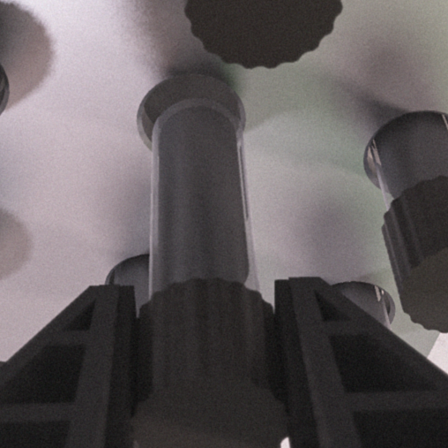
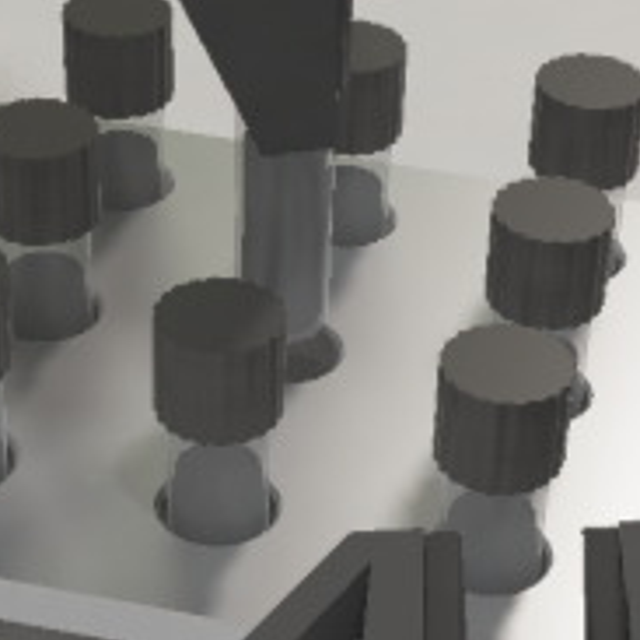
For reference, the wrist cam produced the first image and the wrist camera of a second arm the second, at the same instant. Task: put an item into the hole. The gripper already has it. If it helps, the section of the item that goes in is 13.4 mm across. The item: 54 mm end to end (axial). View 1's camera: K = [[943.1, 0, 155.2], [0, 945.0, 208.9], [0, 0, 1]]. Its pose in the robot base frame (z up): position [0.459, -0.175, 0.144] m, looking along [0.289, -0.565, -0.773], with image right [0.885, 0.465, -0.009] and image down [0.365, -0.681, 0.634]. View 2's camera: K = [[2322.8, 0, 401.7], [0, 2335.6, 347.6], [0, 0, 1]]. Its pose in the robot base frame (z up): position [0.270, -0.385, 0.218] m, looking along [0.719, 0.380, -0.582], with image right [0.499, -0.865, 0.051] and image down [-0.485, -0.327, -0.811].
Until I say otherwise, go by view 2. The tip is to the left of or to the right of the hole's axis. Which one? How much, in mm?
left, 0.9 mm

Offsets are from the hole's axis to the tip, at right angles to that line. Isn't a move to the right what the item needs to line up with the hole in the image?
Yes

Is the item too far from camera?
Yes

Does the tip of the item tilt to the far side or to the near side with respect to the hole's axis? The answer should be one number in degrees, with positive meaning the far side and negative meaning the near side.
0

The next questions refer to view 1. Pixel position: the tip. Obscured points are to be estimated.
(197, 132)

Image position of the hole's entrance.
(191, 121)

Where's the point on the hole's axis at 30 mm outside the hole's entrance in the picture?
(195, 253)

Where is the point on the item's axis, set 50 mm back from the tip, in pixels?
(208, 398)

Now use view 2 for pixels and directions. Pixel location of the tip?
(280, 319)

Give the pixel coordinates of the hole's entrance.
(286, 348)

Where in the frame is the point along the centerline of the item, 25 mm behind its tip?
(284, 168)

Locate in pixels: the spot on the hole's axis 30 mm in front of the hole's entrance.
(291, 168)

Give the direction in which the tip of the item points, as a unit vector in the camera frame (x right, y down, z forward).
[-0.05, 0.81, 0.58]

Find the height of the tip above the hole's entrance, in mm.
4.4 mm

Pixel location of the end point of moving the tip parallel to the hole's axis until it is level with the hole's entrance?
(280, 344)

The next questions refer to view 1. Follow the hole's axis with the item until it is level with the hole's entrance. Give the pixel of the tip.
(196, 115)
